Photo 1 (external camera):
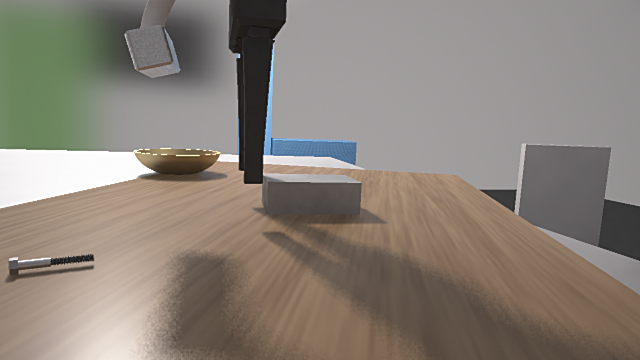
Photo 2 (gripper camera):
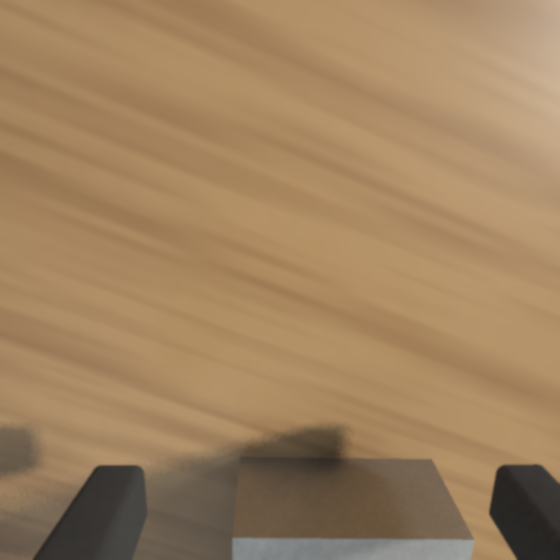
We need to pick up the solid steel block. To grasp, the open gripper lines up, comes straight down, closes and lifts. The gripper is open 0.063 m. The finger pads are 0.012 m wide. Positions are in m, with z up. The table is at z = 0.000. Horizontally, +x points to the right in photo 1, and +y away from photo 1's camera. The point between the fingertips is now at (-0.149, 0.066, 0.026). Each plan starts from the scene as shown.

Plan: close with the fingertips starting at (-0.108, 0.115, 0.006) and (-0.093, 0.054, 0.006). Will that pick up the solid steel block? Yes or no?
Yes

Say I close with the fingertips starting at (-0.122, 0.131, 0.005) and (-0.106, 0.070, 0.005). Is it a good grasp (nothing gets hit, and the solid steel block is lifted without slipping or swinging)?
No.

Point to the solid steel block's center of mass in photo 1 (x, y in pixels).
(309, 193)
